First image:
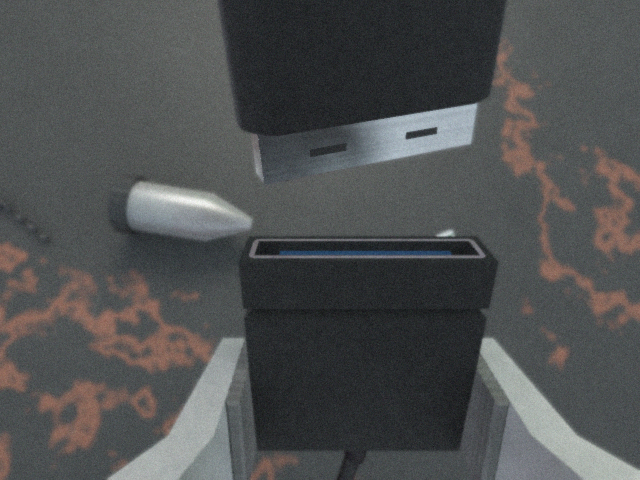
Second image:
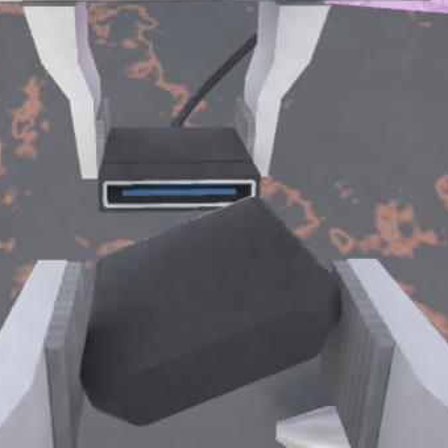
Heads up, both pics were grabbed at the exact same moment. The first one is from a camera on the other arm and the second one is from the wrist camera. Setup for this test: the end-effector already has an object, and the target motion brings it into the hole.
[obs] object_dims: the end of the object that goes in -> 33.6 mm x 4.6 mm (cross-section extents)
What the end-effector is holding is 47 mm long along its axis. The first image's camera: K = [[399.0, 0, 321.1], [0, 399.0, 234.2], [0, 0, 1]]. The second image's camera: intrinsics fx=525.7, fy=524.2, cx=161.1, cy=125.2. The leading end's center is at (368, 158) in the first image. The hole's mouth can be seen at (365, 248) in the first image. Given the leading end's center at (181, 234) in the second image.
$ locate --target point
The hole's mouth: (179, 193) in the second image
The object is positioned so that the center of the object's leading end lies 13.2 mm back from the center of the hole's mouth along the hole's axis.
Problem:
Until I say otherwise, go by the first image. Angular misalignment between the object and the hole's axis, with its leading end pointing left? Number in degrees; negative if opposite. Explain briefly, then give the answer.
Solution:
Leading end at (368, 158)
10 mm back along its center line: (370, 90)
If it were straight, that would be at (372, 88)
The difference has a component of 2.0 px left
At about 7.24 px/mm, that's 2.0 / 7.24 = 0.3 mm
Its tail end leans asin(0.3 / 10) = 2° that way, so its leading end points right
Answer: -2
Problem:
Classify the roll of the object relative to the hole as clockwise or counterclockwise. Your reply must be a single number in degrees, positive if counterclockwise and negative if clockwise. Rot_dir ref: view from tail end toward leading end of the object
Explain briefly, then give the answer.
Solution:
Across its leading end, its midline runs from (260, 179) to (461, 141)
Matched to the hole, that would run from (257, 163) to (481, 154)
So it's rolled about 21° counterclockwise
Answer: 21
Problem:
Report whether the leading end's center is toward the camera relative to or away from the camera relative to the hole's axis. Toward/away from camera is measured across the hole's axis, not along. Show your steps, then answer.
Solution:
The first image: leading end at (368, 158), hole at (365, 248)
The second image: leading end at (181, 234), hole at (179, 193)
Let g be the gap along the axis, d the offset away from the first image's camera, and s the offset to the right in the first image
s ≈ -0.2 mm
In the first image it looks 13.5 mm out along the axis: 0.9 g + 0.44 d = 13.5
In the second image it looks 8.6 mm out along the axis: 0.4 g + 0.89 d - 0.23 s = 8.6
Solving: g = 13.2 mm, d = 3.7 mm
Answer: away
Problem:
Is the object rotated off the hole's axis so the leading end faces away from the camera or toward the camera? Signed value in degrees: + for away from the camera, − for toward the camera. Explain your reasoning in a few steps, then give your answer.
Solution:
If it were straight, the object would be seen about 76° from end-on
It's seen about 68° from end-on
Its tail end leans 76 - 68 = 8° toward the camera, so its leading end points away from the camera
Answer: 8
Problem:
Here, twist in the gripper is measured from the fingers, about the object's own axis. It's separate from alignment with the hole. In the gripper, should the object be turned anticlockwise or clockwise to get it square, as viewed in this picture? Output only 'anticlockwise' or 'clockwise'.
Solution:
clockwise
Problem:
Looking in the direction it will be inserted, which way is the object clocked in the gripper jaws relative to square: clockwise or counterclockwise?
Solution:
Counterclockwise
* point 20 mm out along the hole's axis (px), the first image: (372, 116)
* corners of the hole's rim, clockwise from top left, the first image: (258, 241), (469, 241), (480, 255), (254, 255)
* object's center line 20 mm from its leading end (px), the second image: (193, 274)
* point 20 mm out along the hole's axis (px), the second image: (185, 234)
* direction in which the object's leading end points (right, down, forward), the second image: [-0.07, -0.15, 0.99]
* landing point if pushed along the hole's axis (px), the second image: (178, 207)
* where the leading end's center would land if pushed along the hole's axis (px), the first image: (364, 238)
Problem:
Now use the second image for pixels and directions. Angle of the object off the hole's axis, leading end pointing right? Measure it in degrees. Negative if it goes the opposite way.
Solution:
-3
